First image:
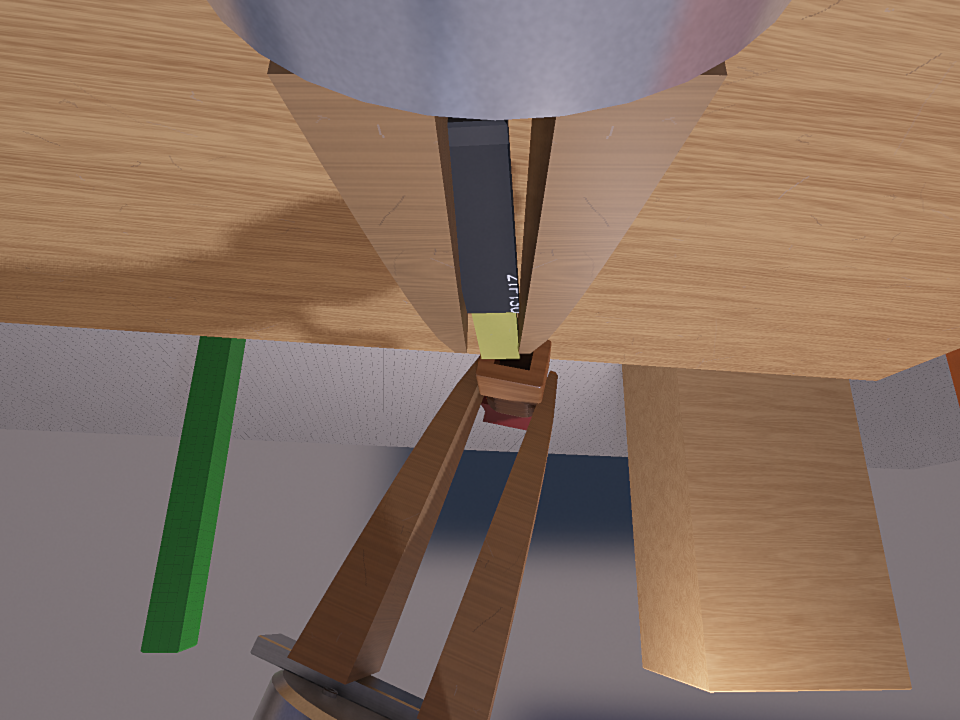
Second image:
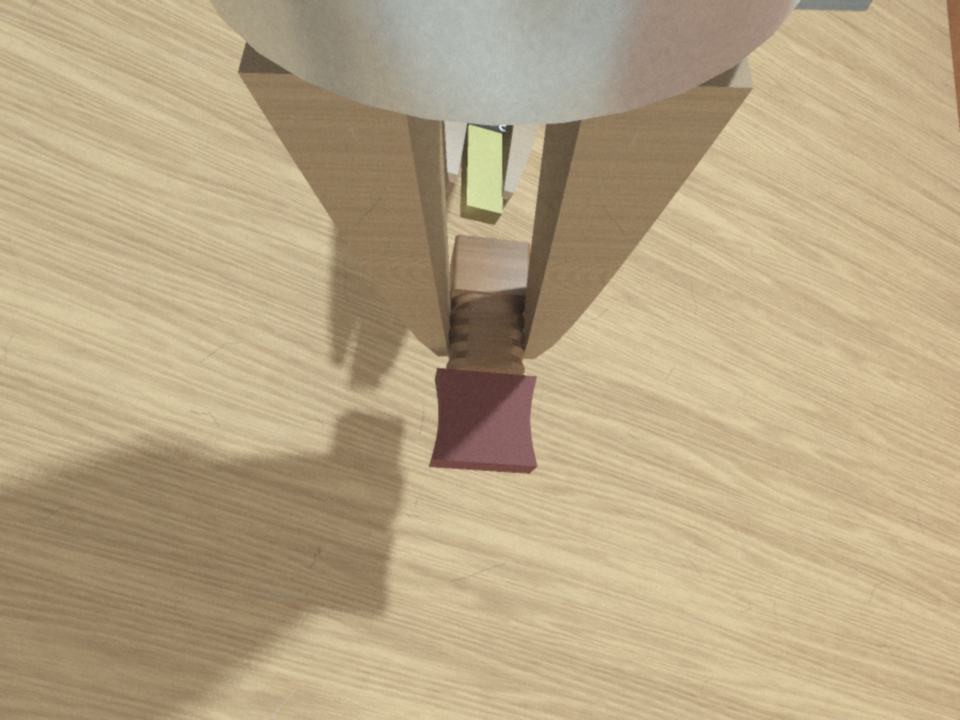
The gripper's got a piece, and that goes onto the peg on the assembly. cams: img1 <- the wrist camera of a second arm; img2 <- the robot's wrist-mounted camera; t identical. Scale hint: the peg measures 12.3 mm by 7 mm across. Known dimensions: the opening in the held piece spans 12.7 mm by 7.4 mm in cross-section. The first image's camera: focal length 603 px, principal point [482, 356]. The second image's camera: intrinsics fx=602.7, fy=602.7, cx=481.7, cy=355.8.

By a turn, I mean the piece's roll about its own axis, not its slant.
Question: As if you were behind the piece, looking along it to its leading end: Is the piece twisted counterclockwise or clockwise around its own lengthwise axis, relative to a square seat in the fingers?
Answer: Clockwise
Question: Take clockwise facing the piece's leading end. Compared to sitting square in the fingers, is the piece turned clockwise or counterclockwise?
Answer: Counterclockwise
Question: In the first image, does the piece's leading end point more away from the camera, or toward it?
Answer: Toward
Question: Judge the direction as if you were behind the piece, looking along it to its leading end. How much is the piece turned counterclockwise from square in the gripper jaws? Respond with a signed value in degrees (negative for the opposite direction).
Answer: -8.2
